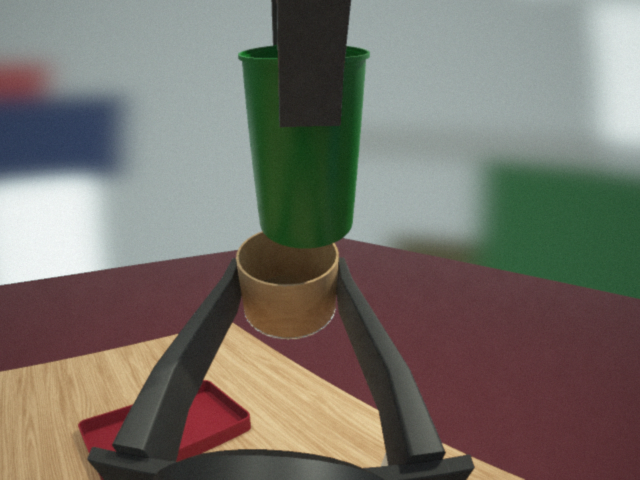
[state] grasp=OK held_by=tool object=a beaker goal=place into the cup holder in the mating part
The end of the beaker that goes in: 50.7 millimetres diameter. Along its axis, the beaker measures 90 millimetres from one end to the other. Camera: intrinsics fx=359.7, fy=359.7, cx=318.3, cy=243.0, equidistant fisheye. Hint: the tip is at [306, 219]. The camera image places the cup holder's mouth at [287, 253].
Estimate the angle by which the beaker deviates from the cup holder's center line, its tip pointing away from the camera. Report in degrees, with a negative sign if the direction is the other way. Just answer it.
4
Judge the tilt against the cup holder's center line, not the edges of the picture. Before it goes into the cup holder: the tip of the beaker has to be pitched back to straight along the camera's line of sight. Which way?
Toward the lens
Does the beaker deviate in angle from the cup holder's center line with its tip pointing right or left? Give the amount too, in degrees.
Right, 1°
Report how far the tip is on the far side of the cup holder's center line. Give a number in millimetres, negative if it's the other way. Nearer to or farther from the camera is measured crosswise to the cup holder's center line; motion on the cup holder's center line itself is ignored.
12
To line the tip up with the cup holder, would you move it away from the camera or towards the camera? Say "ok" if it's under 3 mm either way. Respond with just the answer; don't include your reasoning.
Towards
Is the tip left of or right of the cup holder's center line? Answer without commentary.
Right
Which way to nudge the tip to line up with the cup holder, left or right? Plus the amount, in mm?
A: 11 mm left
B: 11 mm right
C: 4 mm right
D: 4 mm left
A
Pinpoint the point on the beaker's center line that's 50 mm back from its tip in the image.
[304, 132]
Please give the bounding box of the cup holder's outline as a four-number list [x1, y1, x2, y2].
[238, 227, 336, 284]
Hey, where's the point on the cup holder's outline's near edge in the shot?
[286, 284]
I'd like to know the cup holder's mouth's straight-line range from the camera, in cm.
19.4 cm
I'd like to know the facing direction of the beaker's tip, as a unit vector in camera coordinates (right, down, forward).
[0.00, 0.79, 0.61]
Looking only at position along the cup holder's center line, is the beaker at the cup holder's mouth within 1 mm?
No
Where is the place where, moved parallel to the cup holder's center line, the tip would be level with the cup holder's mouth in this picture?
[306, 240]
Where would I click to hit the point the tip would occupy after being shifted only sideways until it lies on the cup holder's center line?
[286, 231]
